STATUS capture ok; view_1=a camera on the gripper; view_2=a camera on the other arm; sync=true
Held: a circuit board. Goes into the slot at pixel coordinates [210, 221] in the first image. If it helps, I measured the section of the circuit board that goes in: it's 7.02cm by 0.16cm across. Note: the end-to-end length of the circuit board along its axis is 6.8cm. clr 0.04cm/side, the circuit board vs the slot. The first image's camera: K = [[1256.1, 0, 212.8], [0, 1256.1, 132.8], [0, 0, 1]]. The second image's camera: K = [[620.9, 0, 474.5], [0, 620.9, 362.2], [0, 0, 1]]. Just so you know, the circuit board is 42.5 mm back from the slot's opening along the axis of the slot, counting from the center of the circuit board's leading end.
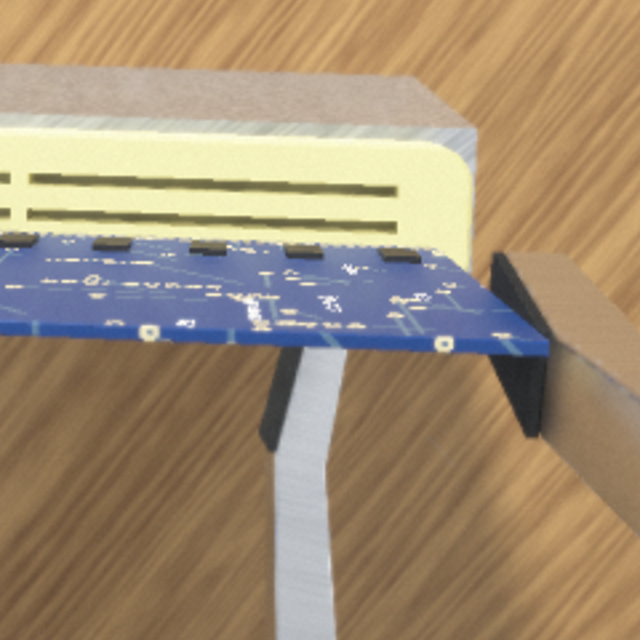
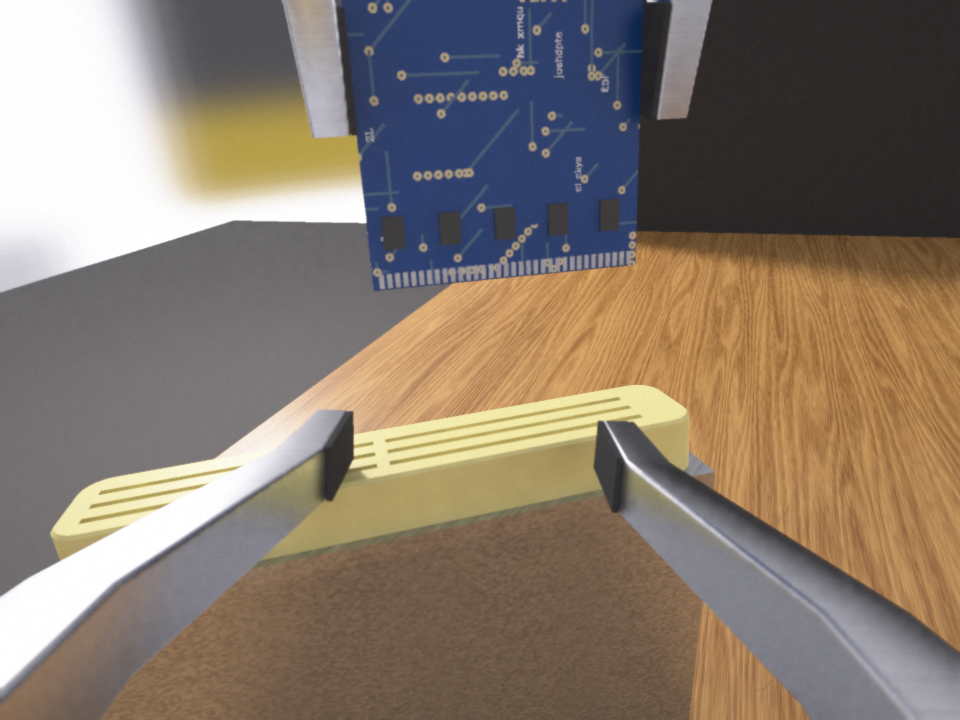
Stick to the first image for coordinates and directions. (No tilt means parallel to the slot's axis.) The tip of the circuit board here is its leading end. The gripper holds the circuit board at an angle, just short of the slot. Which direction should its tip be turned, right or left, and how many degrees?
Right, 2 degrees
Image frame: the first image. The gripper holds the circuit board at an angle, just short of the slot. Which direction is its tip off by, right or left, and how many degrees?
Left, 2 degrees
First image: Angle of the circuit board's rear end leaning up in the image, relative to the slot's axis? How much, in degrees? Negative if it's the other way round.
-1
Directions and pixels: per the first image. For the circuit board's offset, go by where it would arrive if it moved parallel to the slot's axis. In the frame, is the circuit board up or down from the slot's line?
It's up from the line in the frame.
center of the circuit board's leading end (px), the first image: [214, 243]
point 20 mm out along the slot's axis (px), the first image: [205, 233]
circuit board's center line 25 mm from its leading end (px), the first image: [213, 269]
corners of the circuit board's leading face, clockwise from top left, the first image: [1, 230], [428, 247], [427, 257], [0, 240]
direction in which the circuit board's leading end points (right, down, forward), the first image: [0.01, -0.05, 1.00]
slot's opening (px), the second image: [513, 428]
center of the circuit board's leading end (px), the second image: [509, 277]
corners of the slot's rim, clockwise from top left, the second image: [389, 449], [626, 405], [630, 408], [390, 453]
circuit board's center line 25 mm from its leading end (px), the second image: [505, 177]
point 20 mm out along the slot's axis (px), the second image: [508, 361]
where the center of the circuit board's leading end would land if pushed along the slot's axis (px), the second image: [520, 425]
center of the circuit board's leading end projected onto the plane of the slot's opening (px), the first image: [223, 215]
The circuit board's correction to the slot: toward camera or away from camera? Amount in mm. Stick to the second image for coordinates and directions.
Toward camera, 2 mm.
